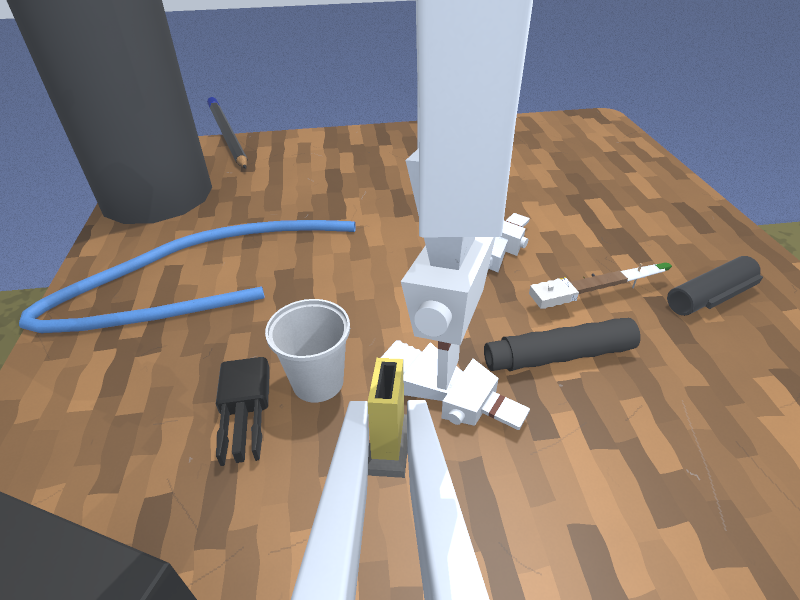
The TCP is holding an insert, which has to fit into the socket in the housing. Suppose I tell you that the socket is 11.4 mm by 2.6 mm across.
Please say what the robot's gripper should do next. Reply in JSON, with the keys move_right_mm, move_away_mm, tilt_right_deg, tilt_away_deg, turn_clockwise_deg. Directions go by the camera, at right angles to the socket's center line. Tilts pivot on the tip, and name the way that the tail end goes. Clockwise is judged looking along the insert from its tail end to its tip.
{"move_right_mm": -14.0, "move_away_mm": -0.5, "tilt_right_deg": 0, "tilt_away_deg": 0, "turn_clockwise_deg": -14}

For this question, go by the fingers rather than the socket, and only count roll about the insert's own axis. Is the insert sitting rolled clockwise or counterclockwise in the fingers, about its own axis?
Clockwise
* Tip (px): x=448, y=374
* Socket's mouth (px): x=386, y=379
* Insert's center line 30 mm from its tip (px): x=453, y=256
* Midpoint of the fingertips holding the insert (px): x=453, y=198
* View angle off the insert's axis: 49 deg
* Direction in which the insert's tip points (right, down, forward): [0.02, 0.84, 0.54]
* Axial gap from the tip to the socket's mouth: 1.3 mm
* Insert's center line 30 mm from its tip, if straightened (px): x=453, y=256
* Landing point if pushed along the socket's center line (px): x=448, y=378
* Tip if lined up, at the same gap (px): x=386, y=375
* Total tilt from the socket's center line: 0 deg
